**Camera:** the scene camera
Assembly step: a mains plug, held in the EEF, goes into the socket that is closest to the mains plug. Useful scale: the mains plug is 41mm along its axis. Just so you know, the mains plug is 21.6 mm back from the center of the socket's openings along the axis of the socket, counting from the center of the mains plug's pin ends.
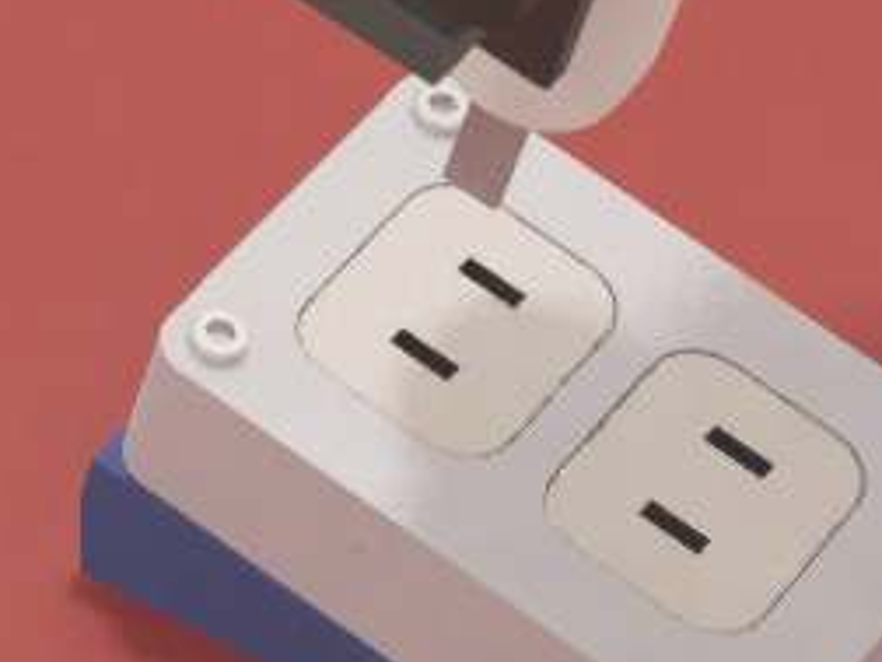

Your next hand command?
Move the mains plug 2 mm right and 3 mm toward the camera. Then guide it straight in.

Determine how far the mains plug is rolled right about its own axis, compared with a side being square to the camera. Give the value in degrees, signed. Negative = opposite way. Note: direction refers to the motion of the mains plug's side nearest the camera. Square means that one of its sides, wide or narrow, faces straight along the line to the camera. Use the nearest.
-16
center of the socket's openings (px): (458, 318)
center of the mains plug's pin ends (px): (503, 156)
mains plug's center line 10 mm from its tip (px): (529, 91)
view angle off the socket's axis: 40°
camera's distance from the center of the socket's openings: 57.7 cm
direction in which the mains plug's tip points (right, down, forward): [-0.22, 0.63, 0.74]
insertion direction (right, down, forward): [-0.21, 0.62, 0.76]
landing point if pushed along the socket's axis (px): (451, 288)
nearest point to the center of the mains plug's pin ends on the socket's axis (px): (511, 186)
